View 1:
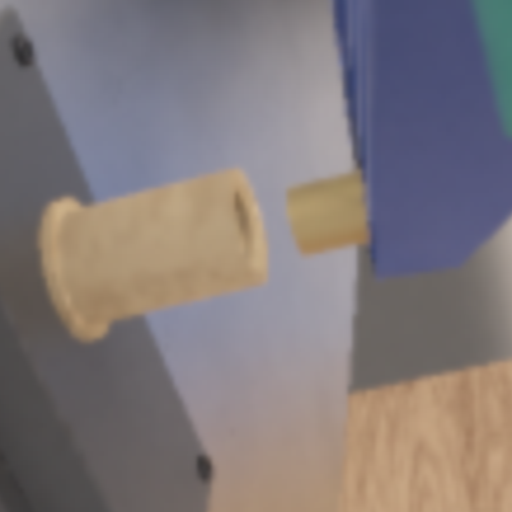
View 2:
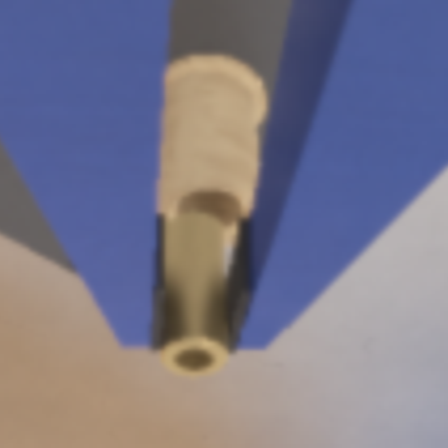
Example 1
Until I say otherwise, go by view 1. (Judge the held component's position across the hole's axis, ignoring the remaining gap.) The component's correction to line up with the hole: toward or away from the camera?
Away
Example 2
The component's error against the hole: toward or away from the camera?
Toward
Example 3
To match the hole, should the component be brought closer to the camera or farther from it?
Farther
